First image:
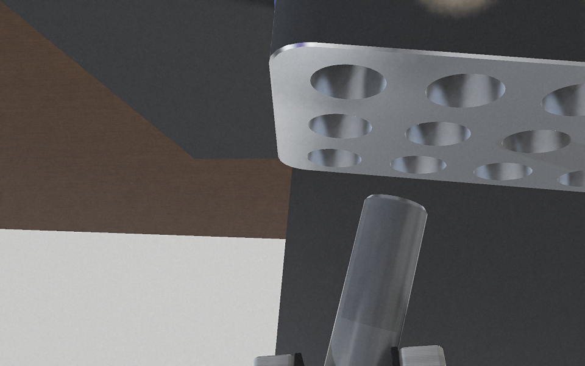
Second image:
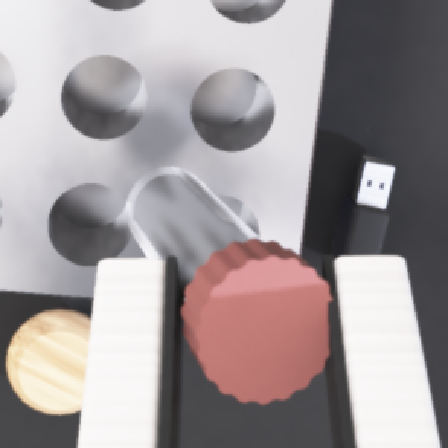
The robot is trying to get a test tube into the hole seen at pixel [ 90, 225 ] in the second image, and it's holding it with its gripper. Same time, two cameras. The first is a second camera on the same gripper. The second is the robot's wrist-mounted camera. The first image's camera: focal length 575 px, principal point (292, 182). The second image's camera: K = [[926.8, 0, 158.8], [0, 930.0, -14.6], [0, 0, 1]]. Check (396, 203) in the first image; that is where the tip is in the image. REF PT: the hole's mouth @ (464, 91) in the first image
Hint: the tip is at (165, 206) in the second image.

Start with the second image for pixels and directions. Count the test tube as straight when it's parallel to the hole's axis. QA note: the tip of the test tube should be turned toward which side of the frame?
Right

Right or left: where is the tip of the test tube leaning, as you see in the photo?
left

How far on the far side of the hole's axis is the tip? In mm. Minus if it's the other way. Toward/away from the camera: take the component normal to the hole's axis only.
-10.5

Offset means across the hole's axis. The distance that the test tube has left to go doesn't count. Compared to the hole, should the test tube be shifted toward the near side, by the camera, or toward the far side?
Toward the far side, 10.5 mm.
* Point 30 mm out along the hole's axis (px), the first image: (464, 218)
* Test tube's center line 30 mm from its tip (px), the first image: (367, 328)
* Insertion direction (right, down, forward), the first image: [0.09, -0.96, 0.28]
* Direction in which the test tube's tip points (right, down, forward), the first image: [0.26, -0.94, 0.24]
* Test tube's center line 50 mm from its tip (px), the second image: (261, 322)
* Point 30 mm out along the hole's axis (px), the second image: (88, 283)
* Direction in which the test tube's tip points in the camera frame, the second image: [-0.24, -0.07, 0.97]
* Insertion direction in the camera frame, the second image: [-0.06, -0.08, 0.99]
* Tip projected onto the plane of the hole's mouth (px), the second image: (157, 169)
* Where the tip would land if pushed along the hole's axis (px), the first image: (399, 110)
